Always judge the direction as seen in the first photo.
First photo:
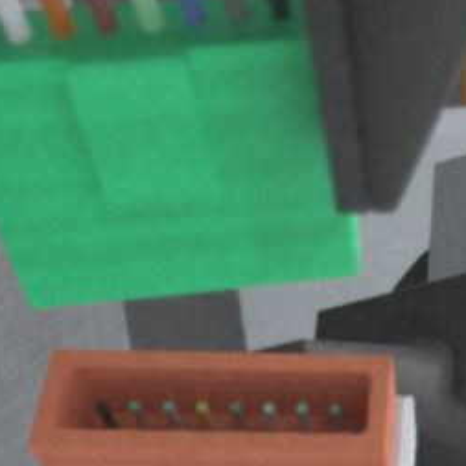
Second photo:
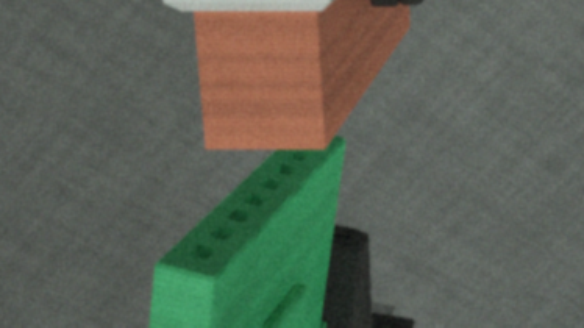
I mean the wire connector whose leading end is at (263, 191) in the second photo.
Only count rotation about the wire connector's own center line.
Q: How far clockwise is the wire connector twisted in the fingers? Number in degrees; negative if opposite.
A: -8

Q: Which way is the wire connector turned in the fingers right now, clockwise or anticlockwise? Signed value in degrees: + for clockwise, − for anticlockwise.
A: -8
